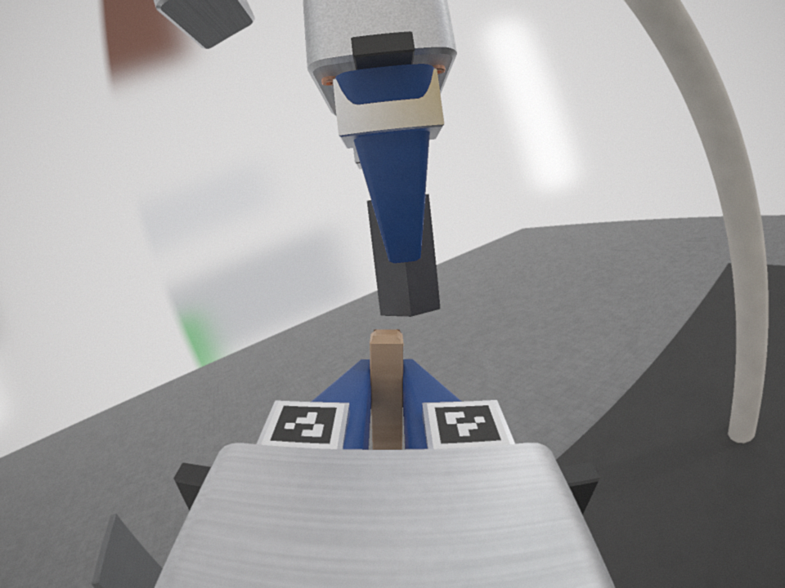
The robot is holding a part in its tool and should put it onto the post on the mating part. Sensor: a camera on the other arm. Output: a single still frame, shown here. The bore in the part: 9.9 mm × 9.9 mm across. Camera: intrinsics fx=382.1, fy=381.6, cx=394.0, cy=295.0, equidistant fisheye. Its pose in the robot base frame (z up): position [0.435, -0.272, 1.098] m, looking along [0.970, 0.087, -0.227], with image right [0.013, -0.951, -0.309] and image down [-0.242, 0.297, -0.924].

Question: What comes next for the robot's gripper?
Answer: Swing the part's back end 6° right, pivoting on its leading end. Roll it 29° clockwise, as seen from its back end. Shift the part 7.4 mm left and 23.6 mm towards the camera. Then slide it straight on.

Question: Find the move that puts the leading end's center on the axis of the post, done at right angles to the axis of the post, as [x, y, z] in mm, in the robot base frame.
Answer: [-23.6, 6.8, 3.1]

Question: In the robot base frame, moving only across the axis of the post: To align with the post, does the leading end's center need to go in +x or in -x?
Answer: -x

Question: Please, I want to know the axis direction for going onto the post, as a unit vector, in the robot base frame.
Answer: [-0.04, 0.31, -0.95]

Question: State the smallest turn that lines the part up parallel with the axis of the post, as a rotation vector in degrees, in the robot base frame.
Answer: [6, -1, 0]
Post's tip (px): [386, 332]
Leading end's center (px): [410, 308]
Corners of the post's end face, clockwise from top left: [373, 328], [399, 328], [400, 336], [372, 336]
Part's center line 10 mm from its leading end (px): [406, 280]
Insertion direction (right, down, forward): [0.00, 0.98, 0.21]
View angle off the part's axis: 77°
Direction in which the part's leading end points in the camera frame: [0.11, 0.98, 0.19]
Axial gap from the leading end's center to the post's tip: 1.3 mm
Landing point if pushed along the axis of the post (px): [409, 312]
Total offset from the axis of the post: 24.8 mm
